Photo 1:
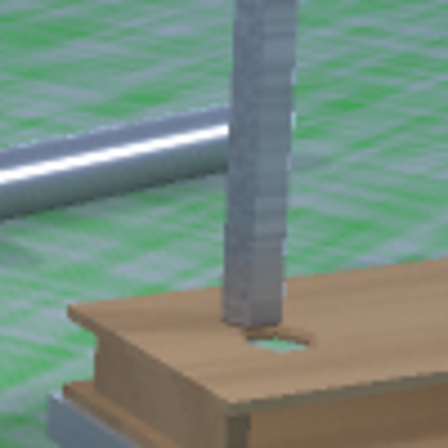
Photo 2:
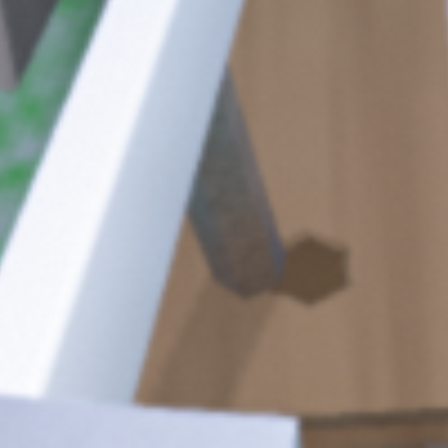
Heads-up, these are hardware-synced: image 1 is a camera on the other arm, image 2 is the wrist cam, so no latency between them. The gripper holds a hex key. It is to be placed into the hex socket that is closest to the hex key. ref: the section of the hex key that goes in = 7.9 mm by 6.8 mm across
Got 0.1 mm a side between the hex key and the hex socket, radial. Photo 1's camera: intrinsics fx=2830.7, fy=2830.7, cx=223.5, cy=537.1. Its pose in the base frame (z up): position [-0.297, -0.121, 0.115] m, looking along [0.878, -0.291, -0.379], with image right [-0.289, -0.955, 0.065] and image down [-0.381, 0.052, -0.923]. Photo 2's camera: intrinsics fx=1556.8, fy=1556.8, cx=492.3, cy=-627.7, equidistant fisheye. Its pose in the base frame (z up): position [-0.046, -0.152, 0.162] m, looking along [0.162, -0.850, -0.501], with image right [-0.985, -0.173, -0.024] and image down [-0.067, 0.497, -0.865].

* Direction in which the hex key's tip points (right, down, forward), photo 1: [-0.04, 0.92, 0.38]
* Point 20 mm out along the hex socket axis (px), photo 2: (283, 171)
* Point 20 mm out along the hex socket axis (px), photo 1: (291, 163)
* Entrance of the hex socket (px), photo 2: (308, 268)

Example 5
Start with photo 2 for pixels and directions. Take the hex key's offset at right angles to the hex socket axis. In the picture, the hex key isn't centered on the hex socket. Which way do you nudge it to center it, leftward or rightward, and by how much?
Rightward, 5.6 mm

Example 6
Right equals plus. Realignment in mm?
5.6 mm
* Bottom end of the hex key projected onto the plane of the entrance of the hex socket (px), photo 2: (250, 269)

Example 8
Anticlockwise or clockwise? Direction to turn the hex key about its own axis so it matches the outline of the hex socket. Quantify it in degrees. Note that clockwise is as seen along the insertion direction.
5° anticlockwise
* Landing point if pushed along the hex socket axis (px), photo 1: (251, 322)
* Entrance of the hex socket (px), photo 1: (278, 337)

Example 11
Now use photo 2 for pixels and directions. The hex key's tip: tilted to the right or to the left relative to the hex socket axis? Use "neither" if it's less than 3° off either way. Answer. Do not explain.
neither
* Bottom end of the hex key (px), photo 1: (251, 320)
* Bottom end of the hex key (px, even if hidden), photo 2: (250, 268)
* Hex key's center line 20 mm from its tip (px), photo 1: (260, 148)

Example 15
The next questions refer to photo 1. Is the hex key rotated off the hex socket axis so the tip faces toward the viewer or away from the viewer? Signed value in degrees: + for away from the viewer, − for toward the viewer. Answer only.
0

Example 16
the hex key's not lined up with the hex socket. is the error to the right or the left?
to the left

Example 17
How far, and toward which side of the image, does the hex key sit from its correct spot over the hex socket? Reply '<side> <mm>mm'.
left 3.2mm
